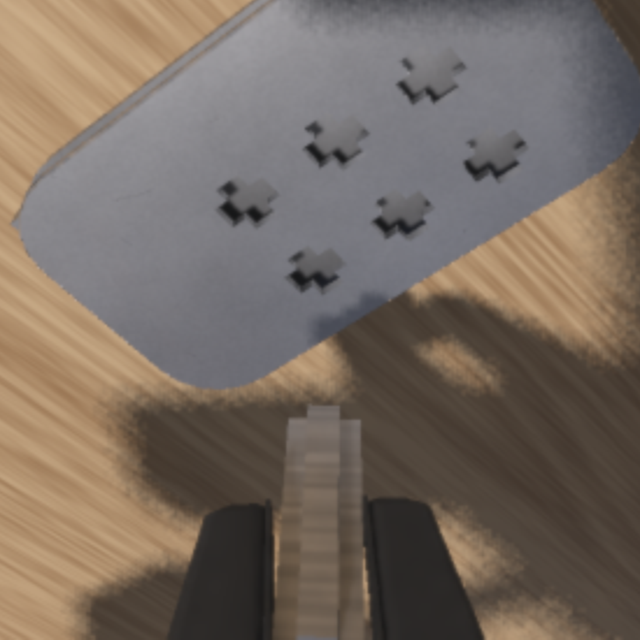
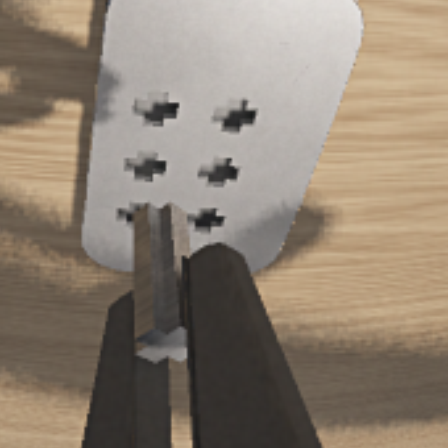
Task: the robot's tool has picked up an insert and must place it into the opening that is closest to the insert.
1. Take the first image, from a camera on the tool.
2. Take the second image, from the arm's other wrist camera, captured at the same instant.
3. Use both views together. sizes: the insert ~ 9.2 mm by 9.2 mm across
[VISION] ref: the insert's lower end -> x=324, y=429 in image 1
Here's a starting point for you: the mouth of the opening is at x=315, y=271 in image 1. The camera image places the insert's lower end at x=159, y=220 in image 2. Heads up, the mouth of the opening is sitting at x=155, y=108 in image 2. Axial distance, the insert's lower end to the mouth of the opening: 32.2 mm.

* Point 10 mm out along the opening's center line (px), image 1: x=318, y=312
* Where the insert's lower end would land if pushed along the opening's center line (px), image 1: x=314, y=270
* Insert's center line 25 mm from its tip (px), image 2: x=166, y=333
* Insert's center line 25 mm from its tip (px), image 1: x=319, y=636
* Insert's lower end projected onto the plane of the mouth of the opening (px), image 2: x=156, y=109
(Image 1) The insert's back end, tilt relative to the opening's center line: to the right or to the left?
Left
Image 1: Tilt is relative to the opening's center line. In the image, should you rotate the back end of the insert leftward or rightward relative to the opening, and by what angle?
Rightward, 4°
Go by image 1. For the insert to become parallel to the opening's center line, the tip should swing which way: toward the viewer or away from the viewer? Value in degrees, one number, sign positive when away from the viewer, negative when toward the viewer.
3
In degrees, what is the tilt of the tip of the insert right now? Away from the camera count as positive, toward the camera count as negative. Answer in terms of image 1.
-3°
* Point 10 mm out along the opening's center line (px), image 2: x=156, y=139
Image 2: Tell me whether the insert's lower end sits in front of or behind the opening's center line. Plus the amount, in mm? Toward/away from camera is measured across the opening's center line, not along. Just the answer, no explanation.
Behind, 0.1 mm
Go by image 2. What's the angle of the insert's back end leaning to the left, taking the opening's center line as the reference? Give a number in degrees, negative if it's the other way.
-1
